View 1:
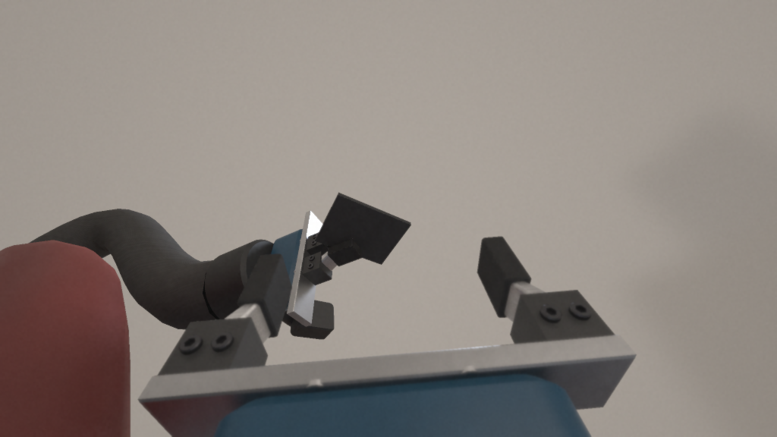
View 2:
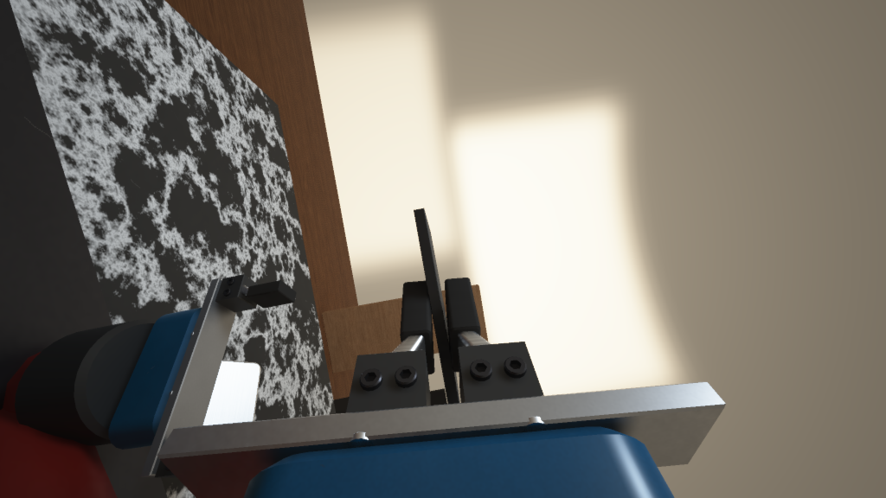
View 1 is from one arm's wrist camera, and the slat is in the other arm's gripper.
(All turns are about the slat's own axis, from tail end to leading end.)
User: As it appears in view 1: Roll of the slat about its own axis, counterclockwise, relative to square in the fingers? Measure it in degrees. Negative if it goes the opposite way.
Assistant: -6

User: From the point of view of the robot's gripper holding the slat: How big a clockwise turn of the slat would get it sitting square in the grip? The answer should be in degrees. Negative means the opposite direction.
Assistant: 6

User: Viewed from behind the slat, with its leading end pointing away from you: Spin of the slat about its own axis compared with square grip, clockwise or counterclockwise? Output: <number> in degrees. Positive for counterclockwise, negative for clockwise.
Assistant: 6
